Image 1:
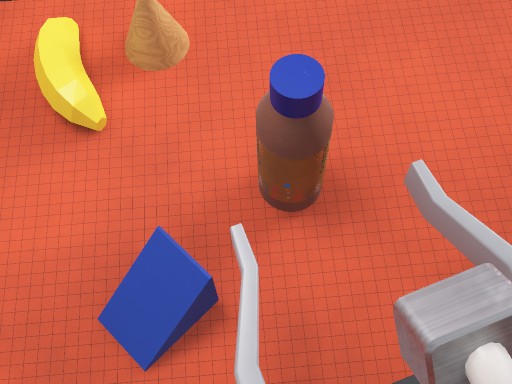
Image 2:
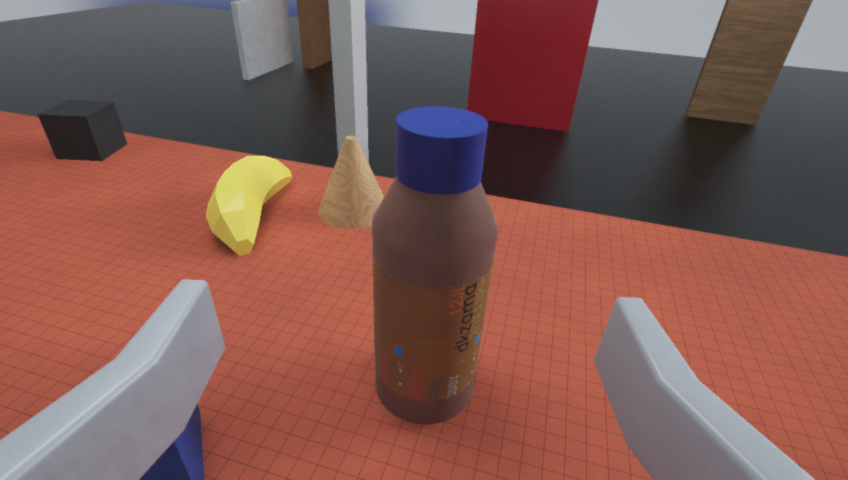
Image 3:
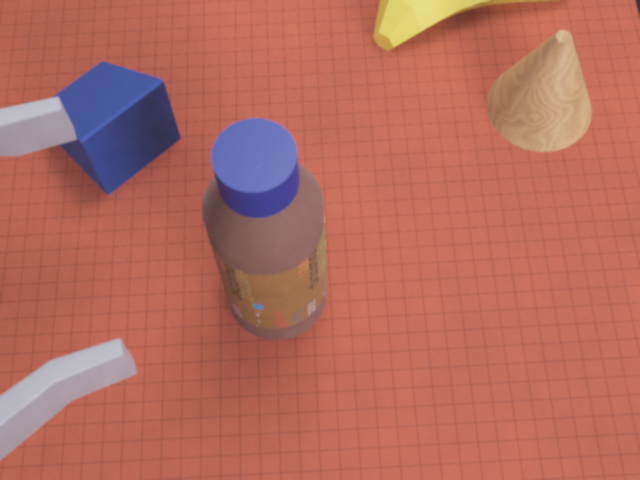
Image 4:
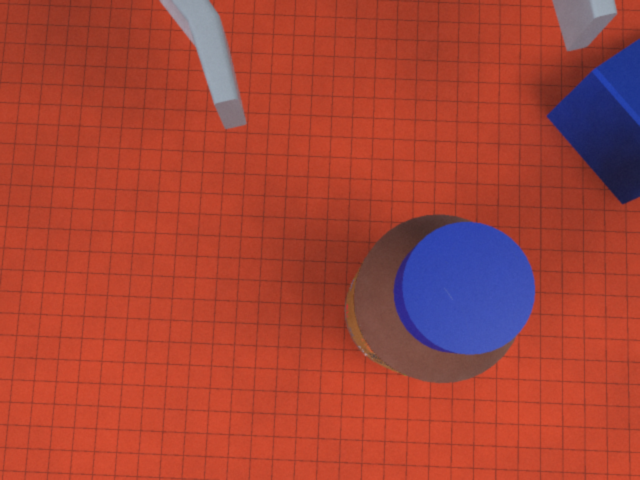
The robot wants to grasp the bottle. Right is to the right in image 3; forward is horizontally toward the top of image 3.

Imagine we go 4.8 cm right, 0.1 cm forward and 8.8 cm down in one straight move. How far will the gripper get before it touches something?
About 5.8 cm
